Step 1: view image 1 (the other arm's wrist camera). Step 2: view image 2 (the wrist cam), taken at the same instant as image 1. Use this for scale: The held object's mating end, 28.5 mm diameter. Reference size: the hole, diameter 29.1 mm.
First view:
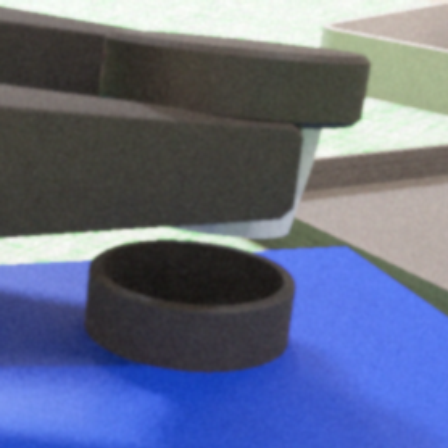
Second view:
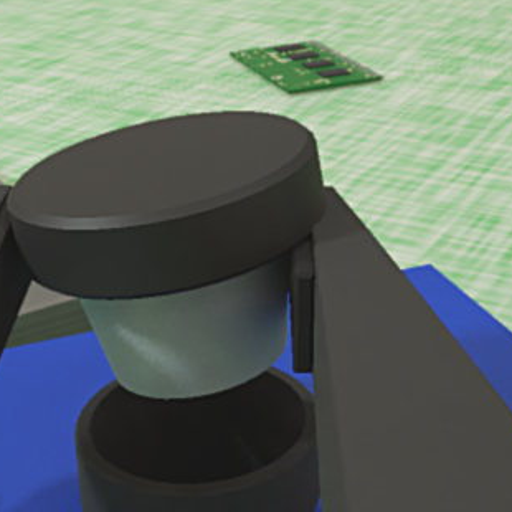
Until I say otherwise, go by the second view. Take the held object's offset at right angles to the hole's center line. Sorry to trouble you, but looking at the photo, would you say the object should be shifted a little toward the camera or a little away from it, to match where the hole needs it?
toward

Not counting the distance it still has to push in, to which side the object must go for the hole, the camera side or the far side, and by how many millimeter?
To the camera side, 2.2 mm.

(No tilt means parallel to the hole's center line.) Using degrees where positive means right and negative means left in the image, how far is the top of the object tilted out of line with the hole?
-8°

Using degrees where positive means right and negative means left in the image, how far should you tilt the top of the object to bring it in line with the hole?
8°

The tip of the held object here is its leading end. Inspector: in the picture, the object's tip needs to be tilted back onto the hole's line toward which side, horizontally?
Left

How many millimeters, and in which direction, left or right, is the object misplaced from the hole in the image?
0.9 mm, right

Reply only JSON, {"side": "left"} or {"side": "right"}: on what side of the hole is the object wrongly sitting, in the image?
{"side": "right"}

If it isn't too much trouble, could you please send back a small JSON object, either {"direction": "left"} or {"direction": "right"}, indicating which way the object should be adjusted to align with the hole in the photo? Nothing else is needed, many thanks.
{"direction": "left"}

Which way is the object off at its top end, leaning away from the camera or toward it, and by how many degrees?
Away from the camera, 3°
